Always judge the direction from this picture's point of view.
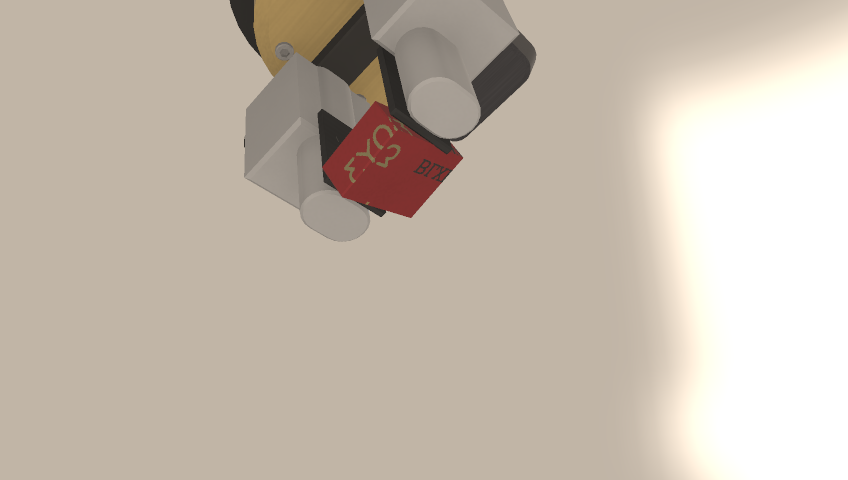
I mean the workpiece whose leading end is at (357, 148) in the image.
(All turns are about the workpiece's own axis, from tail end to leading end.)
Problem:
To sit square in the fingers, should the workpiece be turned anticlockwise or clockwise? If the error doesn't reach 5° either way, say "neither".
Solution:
Clockwise
